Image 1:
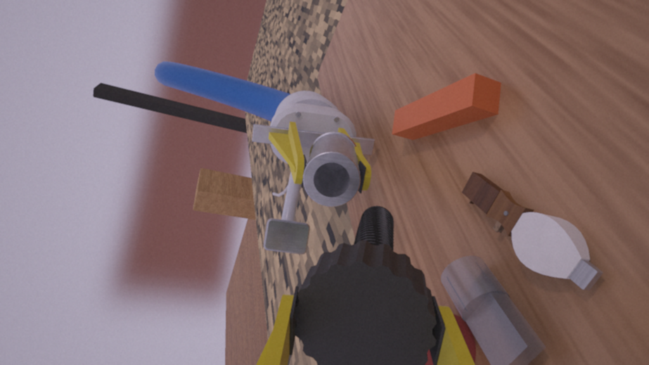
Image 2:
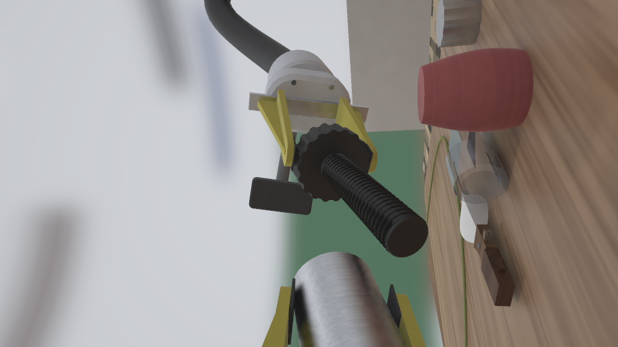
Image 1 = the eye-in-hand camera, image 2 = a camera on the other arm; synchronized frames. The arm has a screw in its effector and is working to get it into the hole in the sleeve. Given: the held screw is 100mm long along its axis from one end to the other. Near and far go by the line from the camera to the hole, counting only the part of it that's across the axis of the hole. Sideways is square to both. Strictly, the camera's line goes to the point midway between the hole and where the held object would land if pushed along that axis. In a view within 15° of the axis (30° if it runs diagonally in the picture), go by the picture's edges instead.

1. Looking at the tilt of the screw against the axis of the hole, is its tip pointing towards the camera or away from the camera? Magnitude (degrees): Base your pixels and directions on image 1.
3° away
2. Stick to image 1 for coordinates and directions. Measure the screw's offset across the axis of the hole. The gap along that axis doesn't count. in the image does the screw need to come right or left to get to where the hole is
left
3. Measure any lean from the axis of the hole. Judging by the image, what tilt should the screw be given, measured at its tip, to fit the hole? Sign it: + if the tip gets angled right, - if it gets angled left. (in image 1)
-8°
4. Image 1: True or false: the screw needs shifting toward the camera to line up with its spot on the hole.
True
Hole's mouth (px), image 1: (331, 180)
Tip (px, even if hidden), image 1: (377, 220)
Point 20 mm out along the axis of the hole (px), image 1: (330, 191)
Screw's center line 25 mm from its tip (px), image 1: (374, 237)
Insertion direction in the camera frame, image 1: [0.05, -0.30, 0.95]
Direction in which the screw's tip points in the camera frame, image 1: [0.19, -0.25, 0.95]
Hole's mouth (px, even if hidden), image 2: (332, 285)
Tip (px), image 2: (408, 238)
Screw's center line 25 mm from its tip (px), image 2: (379, 210)
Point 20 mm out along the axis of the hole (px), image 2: (323, 255)
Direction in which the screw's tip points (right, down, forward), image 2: [0.29, 0.36, -0.89]
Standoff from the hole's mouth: 1.5 mm
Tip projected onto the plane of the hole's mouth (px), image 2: (409, 240)
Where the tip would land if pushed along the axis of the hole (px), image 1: (376, 219)
